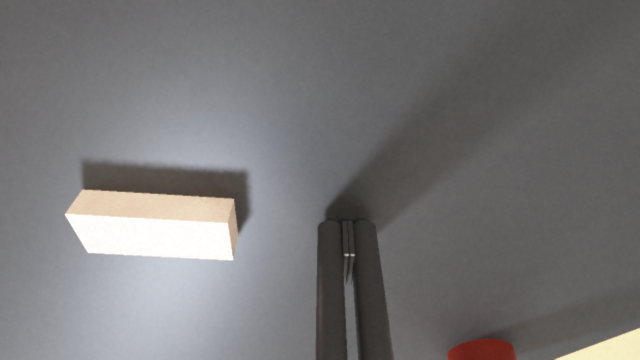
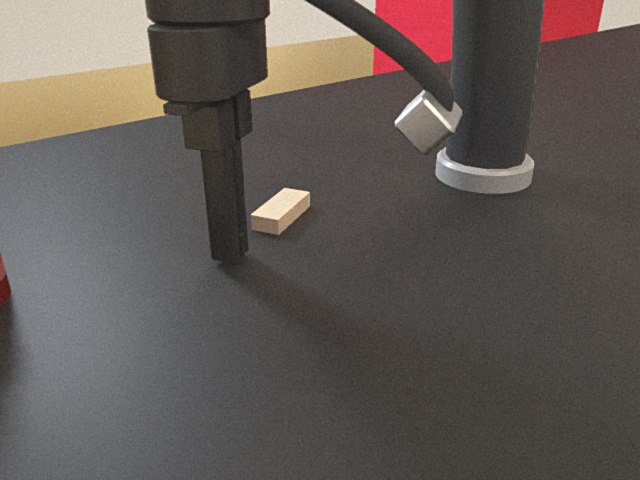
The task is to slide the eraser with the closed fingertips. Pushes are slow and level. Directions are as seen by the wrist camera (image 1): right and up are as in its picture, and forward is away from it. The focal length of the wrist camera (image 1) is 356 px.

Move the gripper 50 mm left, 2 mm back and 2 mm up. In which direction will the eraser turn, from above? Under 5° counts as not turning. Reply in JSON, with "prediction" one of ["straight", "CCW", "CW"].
{"prediction": "straight"}

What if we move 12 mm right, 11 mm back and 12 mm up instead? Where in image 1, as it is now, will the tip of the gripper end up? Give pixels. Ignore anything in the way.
(376, 212)

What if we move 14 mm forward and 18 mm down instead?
(344, 270)

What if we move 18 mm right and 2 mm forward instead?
(386, 235)

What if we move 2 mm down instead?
(346, 241)
